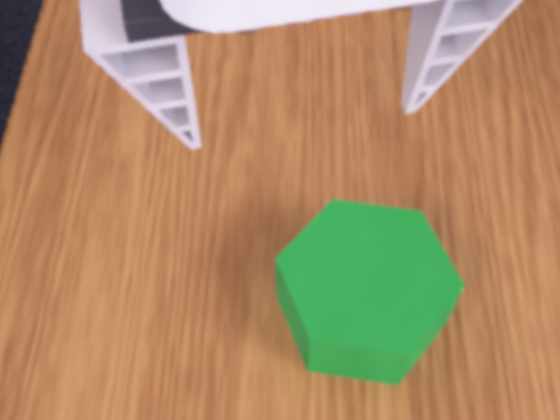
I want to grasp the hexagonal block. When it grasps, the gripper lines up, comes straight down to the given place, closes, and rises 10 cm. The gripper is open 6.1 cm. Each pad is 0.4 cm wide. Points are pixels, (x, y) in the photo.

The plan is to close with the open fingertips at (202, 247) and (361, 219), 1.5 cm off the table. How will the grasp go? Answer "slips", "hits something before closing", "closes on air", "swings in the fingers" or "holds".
hits something before closing
